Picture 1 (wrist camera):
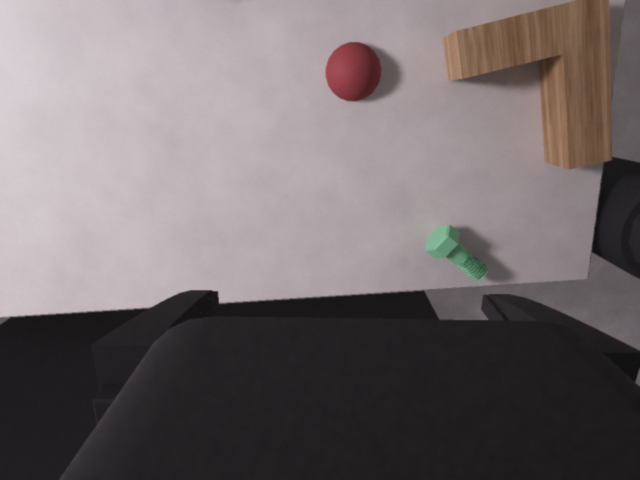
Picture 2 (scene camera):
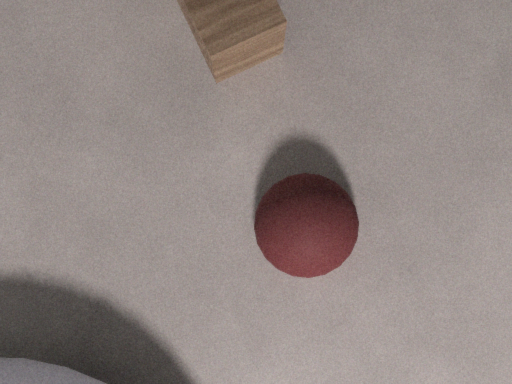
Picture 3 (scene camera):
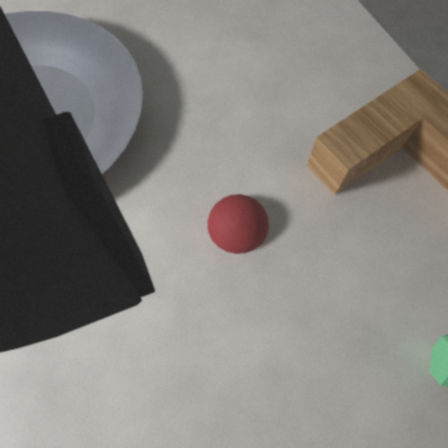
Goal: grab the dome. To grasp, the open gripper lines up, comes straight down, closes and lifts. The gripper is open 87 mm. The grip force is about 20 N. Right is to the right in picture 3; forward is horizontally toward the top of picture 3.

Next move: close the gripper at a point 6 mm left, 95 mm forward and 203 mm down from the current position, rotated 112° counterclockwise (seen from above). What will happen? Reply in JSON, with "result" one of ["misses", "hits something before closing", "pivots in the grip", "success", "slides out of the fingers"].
{"result": "slides out of the fingers"}
